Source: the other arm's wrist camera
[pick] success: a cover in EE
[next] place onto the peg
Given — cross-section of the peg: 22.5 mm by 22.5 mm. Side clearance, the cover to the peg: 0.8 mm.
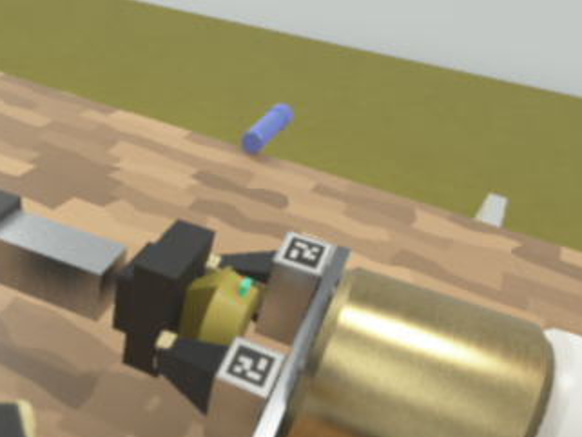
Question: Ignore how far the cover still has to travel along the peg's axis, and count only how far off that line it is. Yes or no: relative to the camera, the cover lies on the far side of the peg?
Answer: Yes
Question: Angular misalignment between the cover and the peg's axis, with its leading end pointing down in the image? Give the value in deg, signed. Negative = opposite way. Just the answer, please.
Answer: -1
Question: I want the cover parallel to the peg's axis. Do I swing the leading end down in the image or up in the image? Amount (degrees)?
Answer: Down, 1 degree
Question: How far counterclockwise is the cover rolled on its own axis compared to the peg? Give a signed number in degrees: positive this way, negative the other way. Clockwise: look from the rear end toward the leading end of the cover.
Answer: 0
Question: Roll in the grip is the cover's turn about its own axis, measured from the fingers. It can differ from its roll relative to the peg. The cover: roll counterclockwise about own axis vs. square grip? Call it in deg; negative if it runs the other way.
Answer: -15
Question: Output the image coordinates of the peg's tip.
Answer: (112, 284)
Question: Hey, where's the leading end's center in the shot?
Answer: (130, 284)
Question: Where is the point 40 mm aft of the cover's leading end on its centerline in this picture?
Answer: (226, 321)
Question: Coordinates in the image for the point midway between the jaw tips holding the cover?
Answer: (182, 309)
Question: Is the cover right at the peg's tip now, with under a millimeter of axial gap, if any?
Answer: No
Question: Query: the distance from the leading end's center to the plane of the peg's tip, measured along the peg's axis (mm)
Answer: 5.4 mm
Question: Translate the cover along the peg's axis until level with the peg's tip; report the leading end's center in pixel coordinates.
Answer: (118, 280)
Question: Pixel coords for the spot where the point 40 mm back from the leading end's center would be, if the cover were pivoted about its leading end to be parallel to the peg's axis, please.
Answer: (227, 319)
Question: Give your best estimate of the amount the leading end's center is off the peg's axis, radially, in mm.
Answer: 5.7 mm
